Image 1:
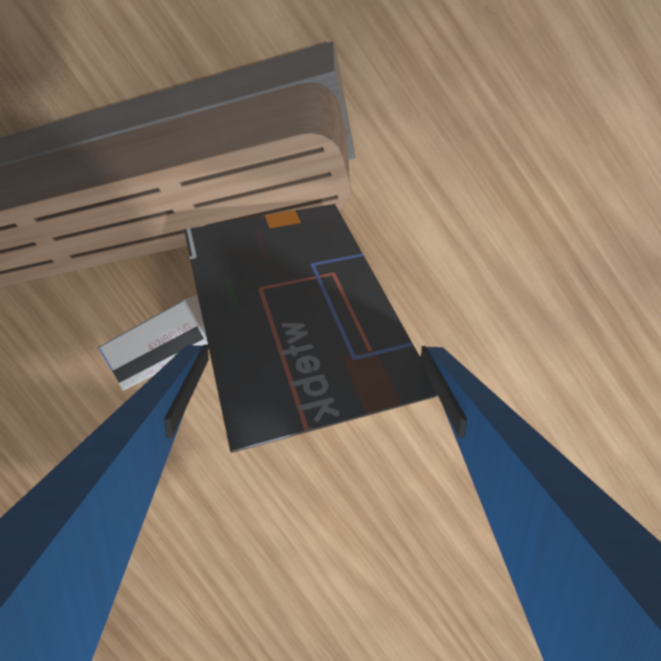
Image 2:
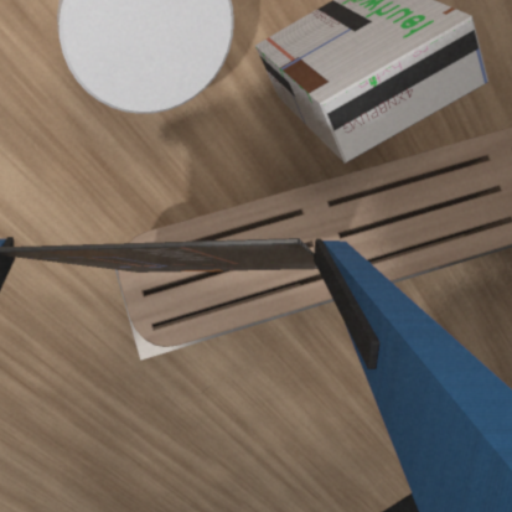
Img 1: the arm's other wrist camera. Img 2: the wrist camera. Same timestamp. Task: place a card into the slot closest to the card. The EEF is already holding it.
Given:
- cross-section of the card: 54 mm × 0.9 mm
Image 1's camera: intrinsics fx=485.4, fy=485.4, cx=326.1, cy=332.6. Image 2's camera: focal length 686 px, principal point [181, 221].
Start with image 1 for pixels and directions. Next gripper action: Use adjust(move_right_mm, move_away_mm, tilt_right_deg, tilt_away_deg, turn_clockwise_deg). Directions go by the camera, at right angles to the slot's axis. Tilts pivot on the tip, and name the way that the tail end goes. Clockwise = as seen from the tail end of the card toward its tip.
adjust(-1.5, 2.7, -16, 7, -17)
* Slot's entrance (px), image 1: [260, 191]
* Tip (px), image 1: [261, 216]
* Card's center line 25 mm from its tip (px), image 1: [279, 262]
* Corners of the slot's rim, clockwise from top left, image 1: [193, 204], [328, 173], [329, 177], [196, 208]
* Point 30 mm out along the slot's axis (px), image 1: [254, 246]
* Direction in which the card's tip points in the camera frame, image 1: [-0.30, -0.73, 0.61]
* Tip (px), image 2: [229, 269]
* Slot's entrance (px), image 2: [229, 268]
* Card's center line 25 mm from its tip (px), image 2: [210, 264]
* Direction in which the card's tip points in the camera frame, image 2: [0.25, 0.11, 0.96]
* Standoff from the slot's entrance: 17 mm
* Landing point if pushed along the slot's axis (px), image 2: [223, 275]
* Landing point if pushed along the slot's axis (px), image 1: [264, 186]
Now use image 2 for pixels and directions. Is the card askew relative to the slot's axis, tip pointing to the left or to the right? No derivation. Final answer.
Right
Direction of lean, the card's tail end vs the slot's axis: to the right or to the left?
Left
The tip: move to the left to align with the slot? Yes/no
No
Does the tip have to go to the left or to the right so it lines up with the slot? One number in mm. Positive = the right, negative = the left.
2
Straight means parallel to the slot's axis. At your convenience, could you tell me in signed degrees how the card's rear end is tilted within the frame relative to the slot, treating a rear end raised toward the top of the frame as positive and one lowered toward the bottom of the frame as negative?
-4°
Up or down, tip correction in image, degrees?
Down 4°
